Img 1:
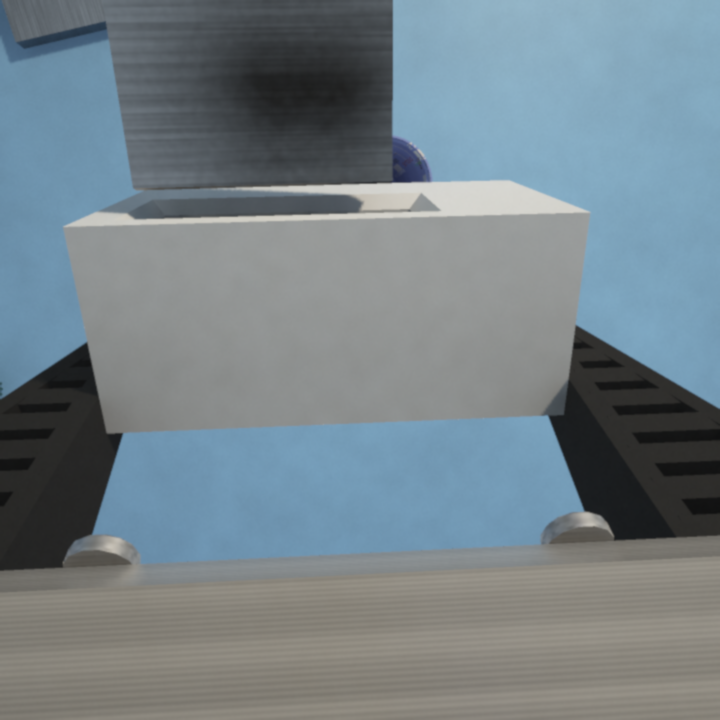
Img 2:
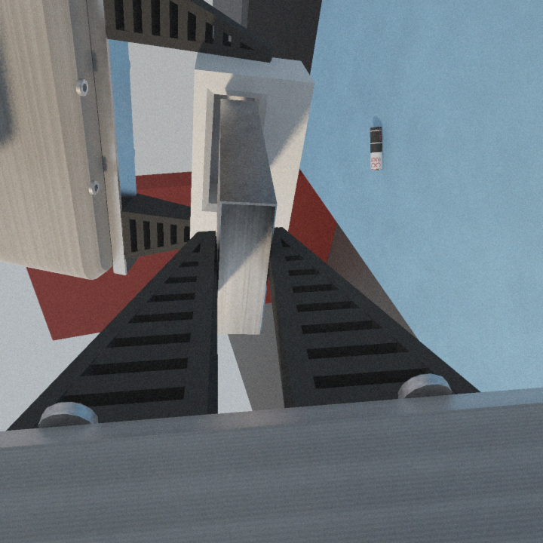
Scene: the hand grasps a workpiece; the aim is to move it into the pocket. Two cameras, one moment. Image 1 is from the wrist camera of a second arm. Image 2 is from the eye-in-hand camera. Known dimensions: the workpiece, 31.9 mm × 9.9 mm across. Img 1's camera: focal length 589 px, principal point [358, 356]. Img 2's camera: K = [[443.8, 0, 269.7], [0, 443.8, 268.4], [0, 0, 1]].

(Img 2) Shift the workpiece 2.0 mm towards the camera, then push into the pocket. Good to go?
No. That move goes the wrong way. Move the workpiece 2.0 mm away from the camera. Then push it straight in.
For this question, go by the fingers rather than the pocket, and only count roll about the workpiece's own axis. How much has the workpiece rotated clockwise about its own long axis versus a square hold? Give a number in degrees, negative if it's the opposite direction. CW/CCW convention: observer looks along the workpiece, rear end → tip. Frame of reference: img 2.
6
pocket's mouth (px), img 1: [284, 204]
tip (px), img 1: [267, 182]
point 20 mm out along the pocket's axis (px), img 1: [272, 33]
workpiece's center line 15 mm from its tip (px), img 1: [257, 54]
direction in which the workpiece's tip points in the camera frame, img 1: [0.02, 0.92, 0.39]
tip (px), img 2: [235, 154]
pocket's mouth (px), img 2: [232, 157]
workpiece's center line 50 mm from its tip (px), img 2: [241, 250]
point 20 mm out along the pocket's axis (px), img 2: [234, 187]
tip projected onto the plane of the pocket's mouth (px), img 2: [235, 150]
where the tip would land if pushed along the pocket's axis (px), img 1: [268, 204]
